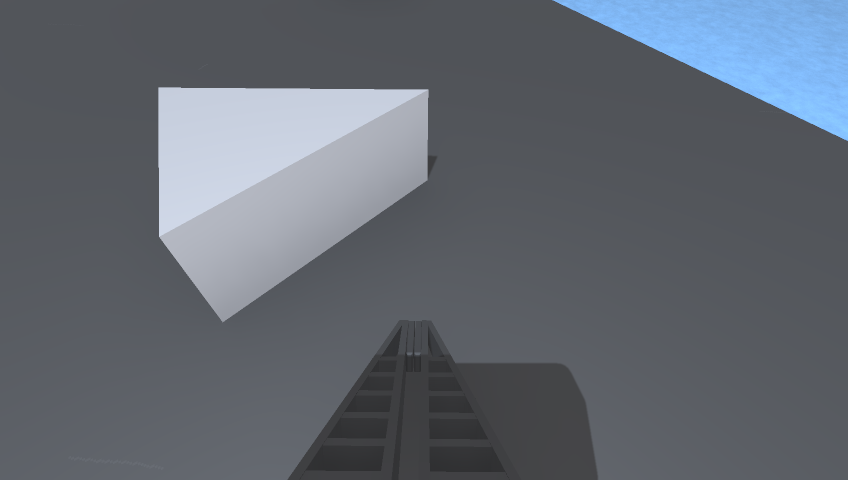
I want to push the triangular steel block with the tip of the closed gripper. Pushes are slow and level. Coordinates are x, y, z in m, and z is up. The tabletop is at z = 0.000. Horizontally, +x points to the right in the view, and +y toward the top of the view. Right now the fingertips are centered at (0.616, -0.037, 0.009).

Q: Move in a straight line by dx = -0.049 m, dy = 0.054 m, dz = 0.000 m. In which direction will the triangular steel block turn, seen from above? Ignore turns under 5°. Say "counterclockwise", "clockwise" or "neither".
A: neither

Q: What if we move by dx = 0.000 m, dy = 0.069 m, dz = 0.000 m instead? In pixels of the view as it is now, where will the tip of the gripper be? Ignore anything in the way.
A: (417, 176)
